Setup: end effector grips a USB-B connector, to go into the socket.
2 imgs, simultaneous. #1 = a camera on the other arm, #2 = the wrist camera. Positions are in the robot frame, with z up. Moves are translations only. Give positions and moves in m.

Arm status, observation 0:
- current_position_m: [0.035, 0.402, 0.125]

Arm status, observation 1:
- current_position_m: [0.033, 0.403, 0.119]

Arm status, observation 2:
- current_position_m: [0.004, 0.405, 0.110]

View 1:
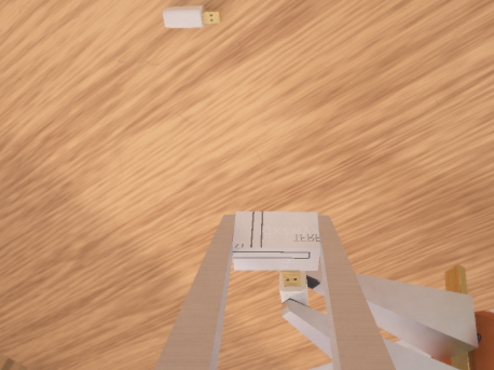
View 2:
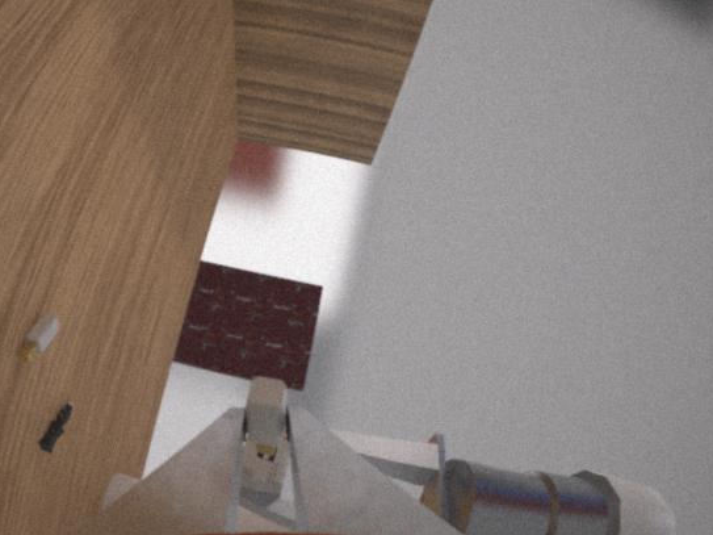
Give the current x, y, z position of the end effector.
[0.004, 0.405, 0.110]
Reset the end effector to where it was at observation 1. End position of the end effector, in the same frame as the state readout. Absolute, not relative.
[0.033, 0.403, 0.119]
